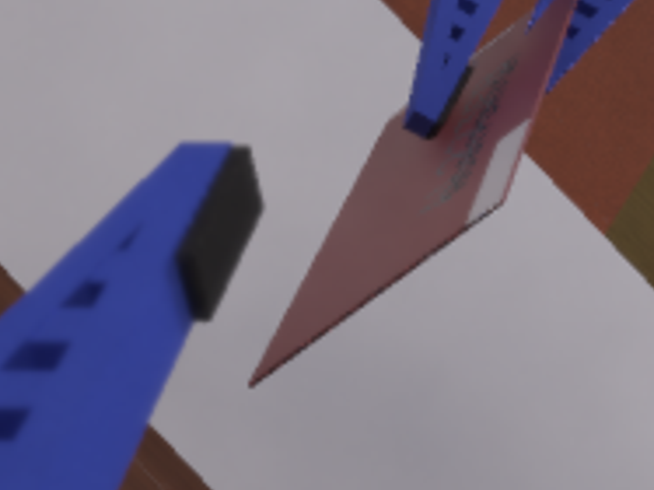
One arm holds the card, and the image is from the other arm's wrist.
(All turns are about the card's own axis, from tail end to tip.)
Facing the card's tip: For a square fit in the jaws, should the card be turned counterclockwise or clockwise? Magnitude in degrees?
counterclockwise, 18°
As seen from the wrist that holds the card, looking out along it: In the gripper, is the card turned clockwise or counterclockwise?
counterclockwise
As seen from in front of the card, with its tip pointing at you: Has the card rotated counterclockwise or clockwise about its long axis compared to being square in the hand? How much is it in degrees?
clockwise, 18°
